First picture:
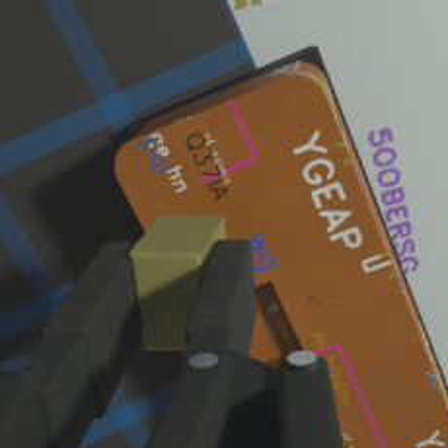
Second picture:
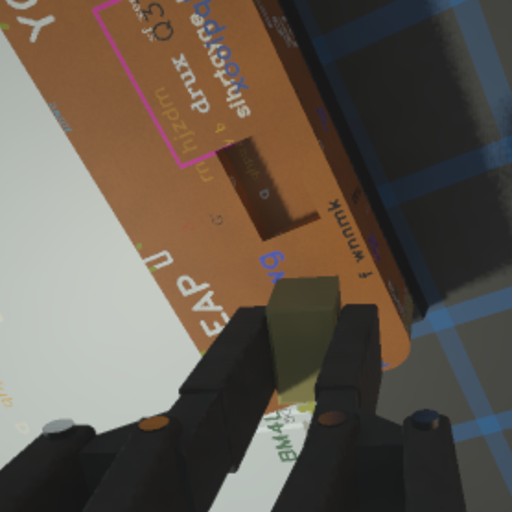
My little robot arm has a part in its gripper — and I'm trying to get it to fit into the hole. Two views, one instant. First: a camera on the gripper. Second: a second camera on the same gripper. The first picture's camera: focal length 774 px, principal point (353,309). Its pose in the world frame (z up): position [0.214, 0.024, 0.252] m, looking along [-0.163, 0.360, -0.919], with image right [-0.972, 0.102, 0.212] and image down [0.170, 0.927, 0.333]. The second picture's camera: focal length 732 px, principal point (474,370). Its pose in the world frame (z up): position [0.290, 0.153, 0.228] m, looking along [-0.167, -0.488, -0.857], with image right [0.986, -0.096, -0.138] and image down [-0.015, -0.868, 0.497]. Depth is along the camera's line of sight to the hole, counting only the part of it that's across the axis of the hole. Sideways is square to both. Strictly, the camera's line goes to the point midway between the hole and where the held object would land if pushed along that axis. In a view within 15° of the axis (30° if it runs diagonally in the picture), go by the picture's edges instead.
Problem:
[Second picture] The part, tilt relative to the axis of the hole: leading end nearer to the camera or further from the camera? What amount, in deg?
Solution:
further, 5 degrees
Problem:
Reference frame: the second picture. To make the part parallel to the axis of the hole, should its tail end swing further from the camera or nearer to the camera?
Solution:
further
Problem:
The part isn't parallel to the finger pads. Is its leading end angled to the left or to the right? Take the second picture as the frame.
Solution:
left
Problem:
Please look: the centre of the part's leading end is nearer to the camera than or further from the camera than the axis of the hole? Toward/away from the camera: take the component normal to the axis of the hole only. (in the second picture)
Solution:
further
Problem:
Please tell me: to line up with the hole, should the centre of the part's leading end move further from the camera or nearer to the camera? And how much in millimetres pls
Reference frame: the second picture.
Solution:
nearer, 17.4 mm
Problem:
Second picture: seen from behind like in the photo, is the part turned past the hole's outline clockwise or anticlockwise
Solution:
clockwise
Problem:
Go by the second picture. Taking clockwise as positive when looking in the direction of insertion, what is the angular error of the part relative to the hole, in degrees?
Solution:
20°
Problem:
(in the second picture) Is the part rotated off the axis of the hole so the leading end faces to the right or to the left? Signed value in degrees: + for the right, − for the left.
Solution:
-3
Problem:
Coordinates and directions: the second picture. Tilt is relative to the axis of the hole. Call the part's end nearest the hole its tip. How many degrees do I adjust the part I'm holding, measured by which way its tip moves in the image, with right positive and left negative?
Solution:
3°
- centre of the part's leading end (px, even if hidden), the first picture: (198,260)
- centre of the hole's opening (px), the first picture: (261,330)
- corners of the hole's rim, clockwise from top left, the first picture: (213,302), (271,280), (307,357), (251,377)
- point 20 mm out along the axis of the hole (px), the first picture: (255,363)
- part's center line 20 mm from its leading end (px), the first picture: (176,295)
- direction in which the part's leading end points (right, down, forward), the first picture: [0.06, -0.44, 0.89]
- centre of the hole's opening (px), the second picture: (269,185)
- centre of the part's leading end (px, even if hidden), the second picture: (313,320)
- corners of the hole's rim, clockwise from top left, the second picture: (214,151), (276,125), (321,218), (262,242)
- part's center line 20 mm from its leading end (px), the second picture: (307,349)
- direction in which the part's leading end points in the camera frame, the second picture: [-0.14, -0.40, 0.91]
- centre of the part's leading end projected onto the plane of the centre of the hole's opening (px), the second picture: (324,290)
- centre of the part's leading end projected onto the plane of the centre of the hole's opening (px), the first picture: (210,231)
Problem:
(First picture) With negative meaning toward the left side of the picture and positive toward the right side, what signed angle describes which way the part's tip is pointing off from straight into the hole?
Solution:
+4°
